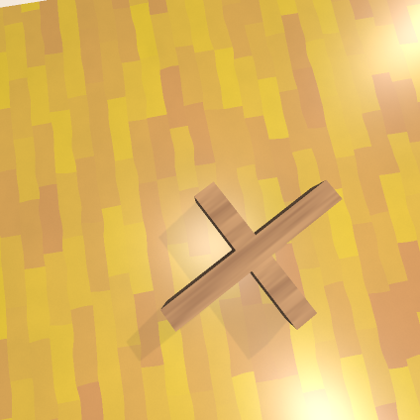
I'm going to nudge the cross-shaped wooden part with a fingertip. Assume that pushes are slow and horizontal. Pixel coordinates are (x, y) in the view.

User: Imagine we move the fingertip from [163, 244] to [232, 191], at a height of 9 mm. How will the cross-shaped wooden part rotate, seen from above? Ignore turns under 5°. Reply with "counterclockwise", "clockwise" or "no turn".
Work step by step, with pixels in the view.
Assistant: In the view, it goes mostly right.
The center of mass is at [250, 252].
The push's line passes above the center of mass.
Pushing right, above the center of mass, turns it clockwise.
Answer: clockwise
